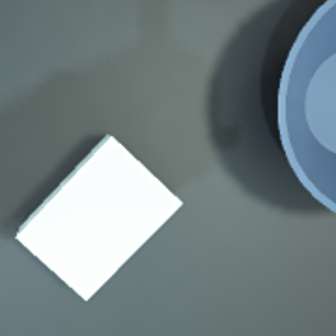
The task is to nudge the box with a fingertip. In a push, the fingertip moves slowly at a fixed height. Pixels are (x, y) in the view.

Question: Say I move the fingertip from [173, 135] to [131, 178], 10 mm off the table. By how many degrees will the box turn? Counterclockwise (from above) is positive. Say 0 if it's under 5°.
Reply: 0
